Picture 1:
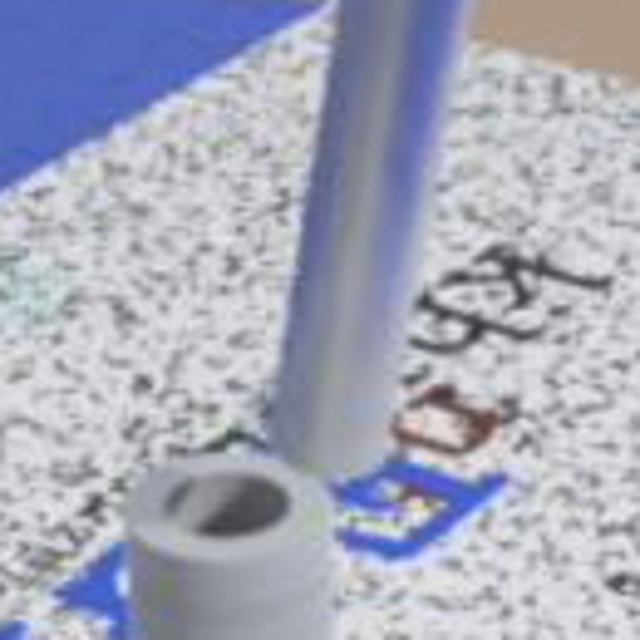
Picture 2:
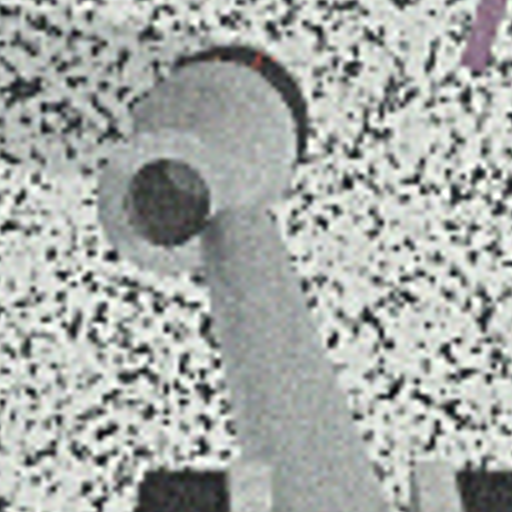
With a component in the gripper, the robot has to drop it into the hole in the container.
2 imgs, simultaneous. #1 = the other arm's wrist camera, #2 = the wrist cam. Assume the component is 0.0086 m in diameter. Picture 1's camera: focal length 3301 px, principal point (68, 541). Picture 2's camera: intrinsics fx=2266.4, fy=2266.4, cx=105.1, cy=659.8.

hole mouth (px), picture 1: (227, 504)
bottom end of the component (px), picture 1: (325, 444)
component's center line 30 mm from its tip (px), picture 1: (394, 61)
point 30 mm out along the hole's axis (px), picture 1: (212, 130)
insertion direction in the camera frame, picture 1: [0.06, 0.85, 0.53]
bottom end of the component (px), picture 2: (240, 245)
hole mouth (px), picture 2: (167, 203)
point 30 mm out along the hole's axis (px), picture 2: (120, 260)
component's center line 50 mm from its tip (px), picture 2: (274, 359)
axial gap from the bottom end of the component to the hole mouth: 8.2 mm
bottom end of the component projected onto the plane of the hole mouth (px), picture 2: (249, 230)
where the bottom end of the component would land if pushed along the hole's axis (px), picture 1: (328, 543)
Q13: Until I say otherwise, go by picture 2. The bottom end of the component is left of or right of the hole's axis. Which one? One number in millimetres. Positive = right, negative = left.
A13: 8.9
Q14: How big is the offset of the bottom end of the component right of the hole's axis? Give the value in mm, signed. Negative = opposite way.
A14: 8.9
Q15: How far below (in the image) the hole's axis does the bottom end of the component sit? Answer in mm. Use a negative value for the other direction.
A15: 2.6
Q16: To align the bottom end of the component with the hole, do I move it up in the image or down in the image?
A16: up
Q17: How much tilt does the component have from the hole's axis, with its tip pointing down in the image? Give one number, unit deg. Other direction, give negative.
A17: 1
